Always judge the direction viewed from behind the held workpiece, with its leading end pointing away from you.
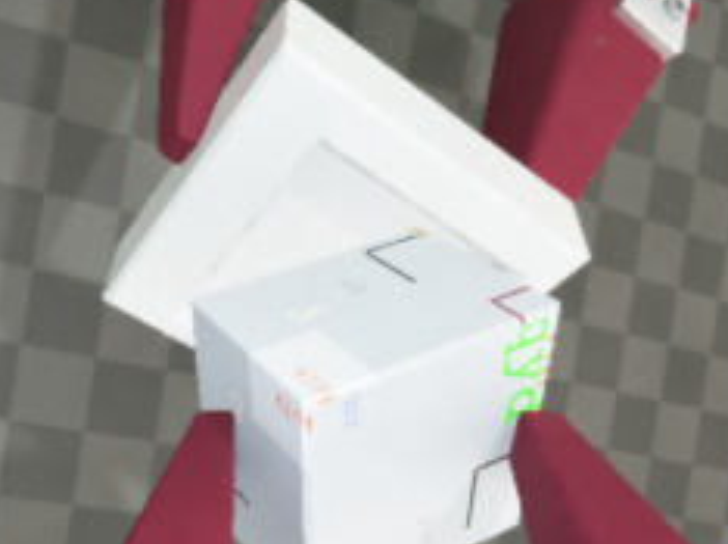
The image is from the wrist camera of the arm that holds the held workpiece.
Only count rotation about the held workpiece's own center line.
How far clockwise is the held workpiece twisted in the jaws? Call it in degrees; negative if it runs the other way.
-4
